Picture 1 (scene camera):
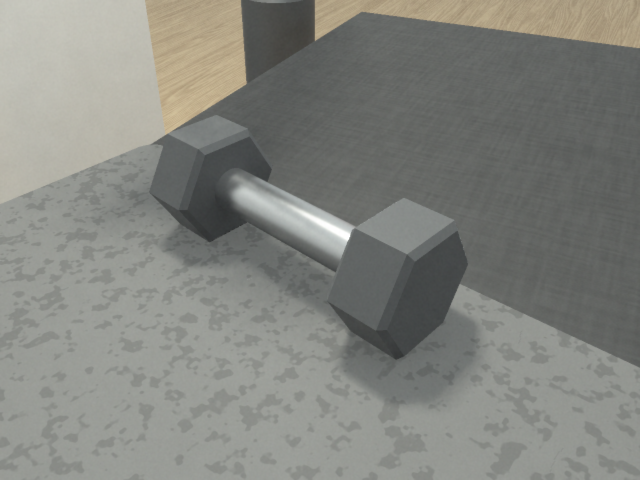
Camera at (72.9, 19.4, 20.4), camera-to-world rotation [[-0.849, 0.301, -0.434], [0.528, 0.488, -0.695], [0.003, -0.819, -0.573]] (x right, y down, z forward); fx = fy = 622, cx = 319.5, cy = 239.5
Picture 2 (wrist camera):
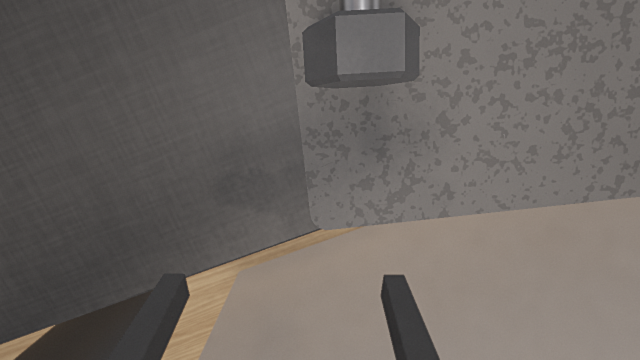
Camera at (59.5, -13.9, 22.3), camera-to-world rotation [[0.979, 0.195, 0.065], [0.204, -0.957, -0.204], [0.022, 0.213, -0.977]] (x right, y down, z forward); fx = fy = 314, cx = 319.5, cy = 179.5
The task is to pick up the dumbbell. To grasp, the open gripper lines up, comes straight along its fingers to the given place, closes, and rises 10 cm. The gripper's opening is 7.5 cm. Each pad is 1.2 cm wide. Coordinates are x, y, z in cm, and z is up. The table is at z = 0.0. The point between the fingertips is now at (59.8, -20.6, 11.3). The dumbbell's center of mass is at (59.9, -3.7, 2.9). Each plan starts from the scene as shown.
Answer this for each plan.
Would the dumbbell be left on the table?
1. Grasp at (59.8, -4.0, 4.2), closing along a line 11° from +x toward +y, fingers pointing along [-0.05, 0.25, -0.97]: Yes
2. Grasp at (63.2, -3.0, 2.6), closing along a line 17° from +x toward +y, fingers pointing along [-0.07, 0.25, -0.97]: Yes
